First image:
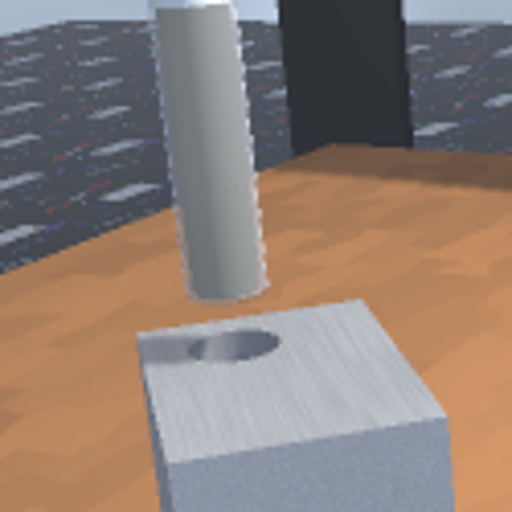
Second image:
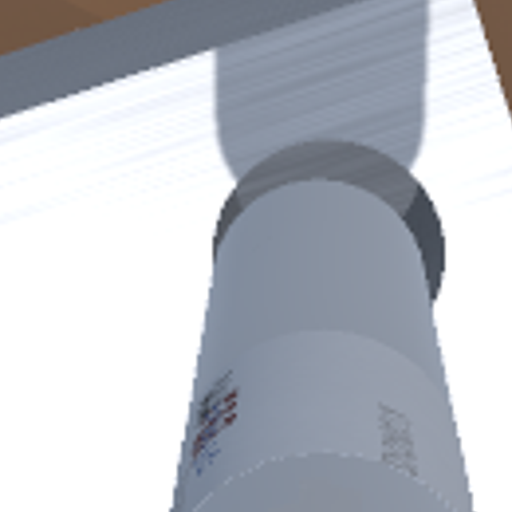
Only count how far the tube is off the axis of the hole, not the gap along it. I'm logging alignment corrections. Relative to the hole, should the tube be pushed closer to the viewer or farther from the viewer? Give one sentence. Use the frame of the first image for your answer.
It should be pushed farther from the viewer.
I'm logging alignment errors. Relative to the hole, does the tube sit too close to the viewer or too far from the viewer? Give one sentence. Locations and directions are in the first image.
It sits too close to the viewer.
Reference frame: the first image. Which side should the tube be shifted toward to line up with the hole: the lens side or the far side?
the far side
